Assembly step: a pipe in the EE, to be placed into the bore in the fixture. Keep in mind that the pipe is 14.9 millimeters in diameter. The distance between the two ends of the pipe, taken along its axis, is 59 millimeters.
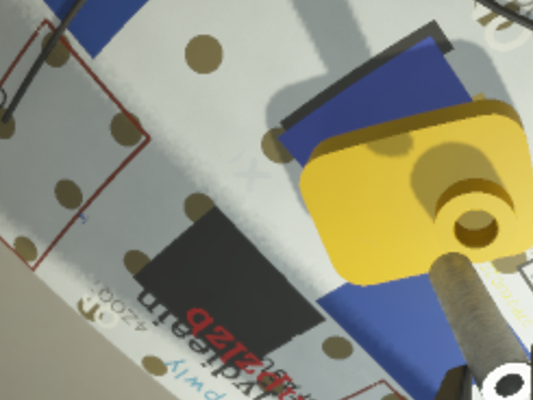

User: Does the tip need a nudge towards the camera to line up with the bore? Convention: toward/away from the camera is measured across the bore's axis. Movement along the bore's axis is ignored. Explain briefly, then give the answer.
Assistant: Tip at (450, 272), bore at (475, 229)
Gap along the axis ≈ 17.5 mm
Pushed straight in, it lands at (450, 243)
Its miss has a component of 13.6 px away from the camera
Scale that way ≈ 2.43 px/mm
Offset = 13.6 / 2.43 = 5.6 mm
So: yes

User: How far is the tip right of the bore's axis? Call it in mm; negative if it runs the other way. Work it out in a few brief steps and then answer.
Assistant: Tip at (450, 272), bore at (475, 229)
Gap along the axis ≈ 17.5 mm
Pushed straight in, it lands at (450, 243)
Its miss has a component of 25.3 px left
Scale that way ≈ 2.88 px/mm
Offset = 25.3 / 2.88 = 8.8 mm
So: -8.8

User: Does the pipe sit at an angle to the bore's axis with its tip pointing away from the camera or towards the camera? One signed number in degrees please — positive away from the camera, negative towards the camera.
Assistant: 5
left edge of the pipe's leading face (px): (428, 276)
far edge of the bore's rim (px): (476, 247)
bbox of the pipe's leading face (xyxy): [428, 252, 472, 291]
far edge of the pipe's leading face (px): (452, 291)
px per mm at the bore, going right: 2.9
